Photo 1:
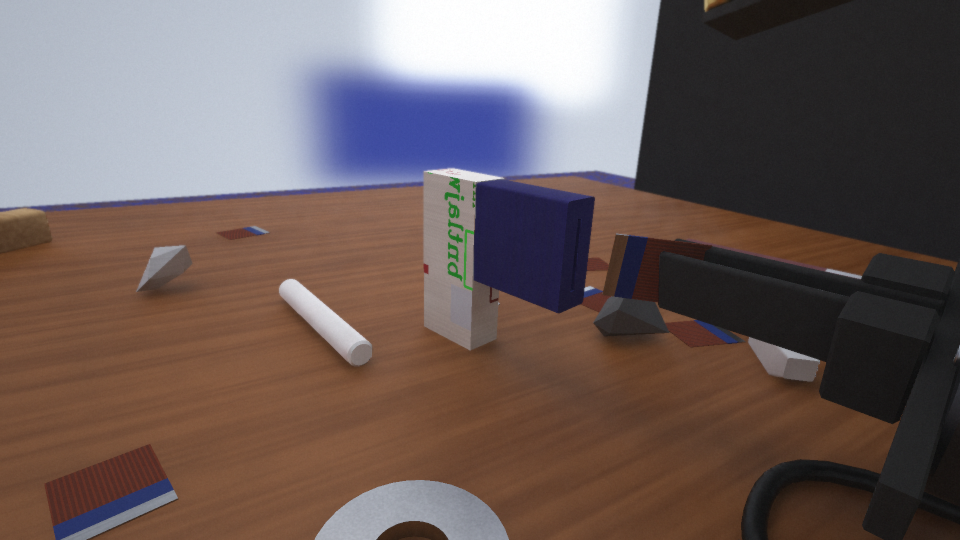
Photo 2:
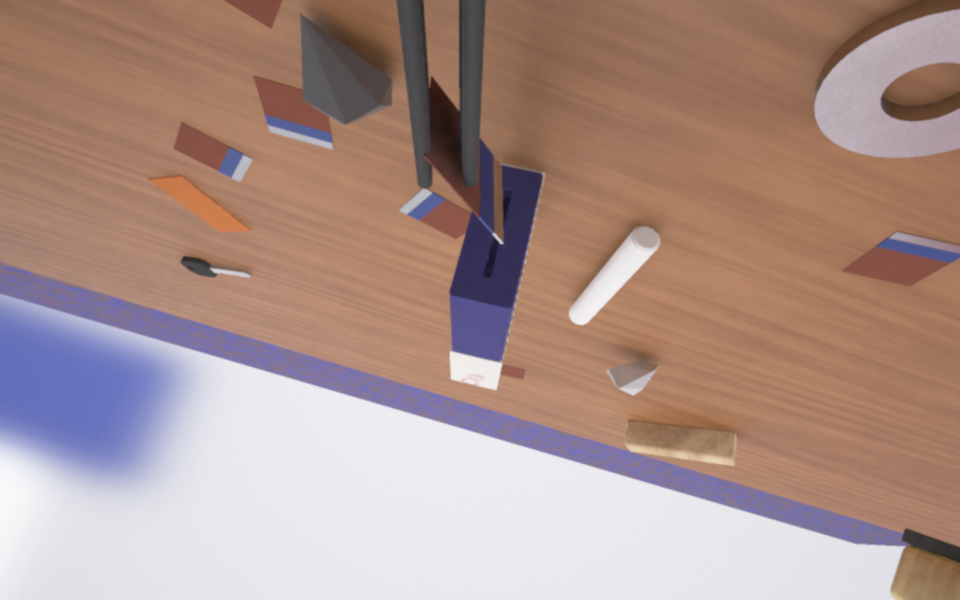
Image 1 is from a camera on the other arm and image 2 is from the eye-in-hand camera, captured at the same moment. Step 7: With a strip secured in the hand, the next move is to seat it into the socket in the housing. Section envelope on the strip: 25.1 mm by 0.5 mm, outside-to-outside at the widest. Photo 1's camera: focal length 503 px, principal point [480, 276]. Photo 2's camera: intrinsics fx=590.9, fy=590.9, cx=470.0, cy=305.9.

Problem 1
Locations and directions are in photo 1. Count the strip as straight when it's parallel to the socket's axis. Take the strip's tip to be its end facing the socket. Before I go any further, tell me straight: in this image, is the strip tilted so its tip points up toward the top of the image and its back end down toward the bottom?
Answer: No
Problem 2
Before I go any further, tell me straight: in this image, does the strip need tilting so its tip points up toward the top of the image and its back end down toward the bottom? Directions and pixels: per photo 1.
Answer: Yes
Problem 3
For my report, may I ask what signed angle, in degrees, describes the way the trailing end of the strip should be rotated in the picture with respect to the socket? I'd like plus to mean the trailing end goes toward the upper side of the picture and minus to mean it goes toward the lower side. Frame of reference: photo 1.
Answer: -9.0°
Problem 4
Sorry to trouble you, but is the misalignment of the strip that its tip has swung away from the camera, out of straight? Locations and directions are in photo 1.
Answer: No
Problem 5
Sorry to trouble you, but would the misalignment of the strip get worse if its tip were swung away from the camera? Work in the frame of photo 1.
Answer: No
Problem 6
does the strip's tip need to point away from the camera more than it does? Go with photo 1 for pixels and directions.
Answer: yes
